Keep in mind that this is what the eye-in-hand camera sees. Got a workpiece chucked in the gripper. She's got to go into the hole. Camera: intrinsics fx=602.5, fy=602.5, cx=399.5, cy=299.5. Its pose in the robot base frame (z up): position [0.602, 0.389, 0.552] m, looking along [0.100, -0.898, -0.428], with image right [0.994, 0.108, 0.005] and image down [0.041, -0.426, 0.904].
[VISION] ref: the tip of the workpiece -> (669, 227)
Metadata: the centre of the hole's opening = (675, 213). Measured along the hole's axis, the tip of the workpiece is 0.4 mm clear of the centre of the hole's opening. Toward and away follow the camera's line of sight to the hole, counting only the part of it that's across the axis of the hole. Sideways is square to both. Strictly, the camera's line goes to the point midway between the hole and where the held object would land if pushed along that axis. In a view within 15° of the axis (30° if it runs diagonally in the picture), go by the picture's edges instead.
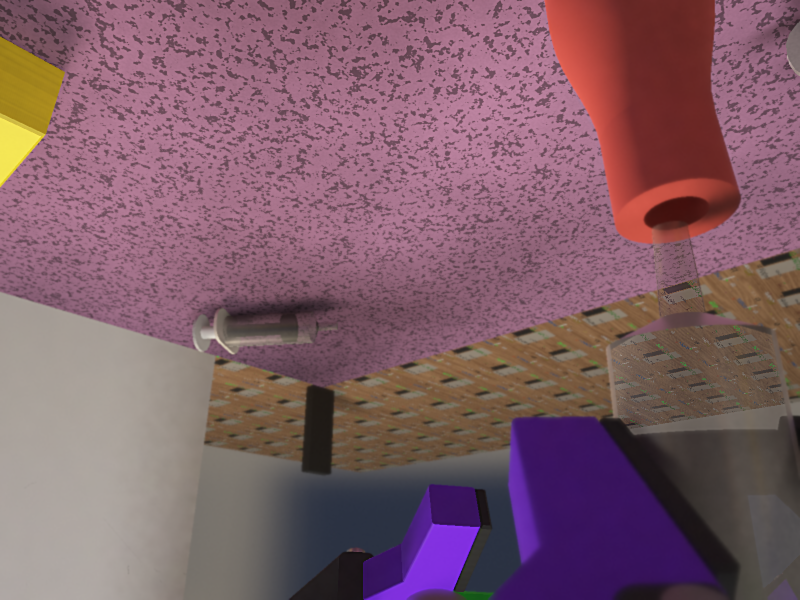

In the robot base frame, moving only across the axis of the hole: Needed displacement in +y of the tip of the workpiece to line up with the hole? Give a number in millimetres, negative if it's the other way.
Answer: +2
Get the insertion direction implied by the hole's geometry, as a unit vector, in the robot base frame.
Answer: [0.00, 0.00, -1.00]
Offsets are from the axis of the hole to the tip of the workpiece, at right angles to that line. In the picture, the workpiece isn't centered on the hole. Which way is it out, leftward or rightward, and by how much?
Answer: Leftward, 1 mm
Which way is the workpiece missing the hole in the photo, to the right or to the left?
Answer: It's missing it to the left.
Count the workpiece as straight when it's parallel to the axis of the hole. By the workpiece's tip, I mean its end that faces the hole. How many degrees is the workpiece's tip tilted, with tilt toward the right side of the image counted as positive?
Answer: 4°
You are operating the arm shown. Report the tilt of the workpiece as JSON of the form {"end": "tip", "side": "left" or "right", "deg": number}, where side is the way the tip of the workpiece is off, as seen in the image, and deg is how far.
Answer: {"end": "tip", "side": "right", "deg": 4}
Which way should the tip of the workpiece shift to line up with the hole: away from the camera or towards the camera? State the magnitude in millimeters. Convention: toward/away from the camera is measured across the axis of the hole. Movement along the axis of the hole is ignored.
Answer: towards, 2 mm
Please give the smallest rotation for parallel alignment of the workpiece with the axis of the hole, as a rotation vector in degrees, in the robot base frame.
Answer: [-9, -1, 0]
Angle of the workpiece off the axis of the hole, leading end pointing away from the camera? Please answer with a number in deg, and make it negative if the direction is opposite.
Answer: -8
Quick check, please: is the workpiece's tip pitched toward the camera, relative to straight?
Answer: Yes
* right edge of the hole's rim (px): (709, 205)
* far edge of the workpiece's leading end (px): (671, 233)
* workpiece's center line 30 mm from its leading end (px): (709, 490)
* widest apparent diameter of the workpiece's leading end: 36 px
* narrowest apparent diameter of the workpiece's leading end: 12 px
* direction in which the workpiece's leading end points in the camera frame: [-0.01, -0.96, 0.28]
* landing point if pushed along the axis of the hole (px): (668, 224)
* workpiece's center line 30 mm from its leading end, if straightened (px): (729, 487)
